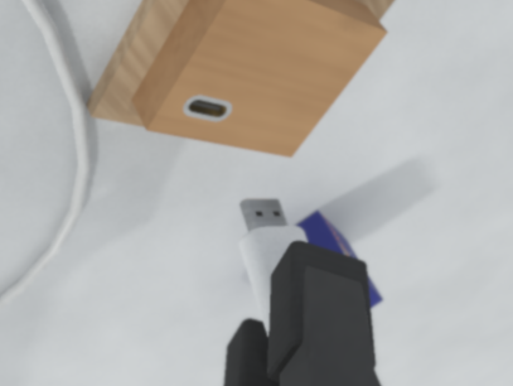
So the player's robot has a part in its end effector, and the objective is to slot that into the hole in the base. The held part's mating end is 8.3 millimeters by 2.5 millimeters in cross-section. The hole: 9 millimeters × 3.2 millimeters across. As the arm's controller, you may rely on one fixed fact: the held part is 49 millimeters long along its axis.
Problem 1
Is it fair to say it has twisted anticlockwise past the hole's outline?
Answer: Yes
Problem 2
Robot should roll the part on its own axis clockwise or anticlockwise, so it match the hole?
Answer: clockwise
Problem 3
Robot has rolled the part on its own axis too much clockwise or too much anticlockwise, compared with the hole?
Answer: anticlockwise
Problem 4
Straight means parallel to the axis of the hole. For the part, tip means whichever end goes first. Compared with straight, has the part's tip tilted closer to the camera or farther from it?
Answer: Closer to the camera.
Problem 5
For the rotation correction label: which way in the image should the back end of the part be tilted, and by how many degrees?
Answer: Right, 9°
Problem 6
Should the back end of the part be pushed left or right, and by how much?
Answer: Right, 9°
